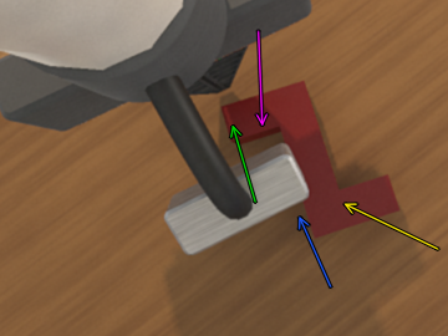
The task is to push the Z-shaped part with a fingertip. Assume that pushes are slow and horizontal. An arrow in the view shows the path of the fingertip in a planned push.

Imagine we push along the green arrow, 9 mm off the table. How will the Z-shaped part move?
It slides, and turns clockwise by about 10° (seen from above).
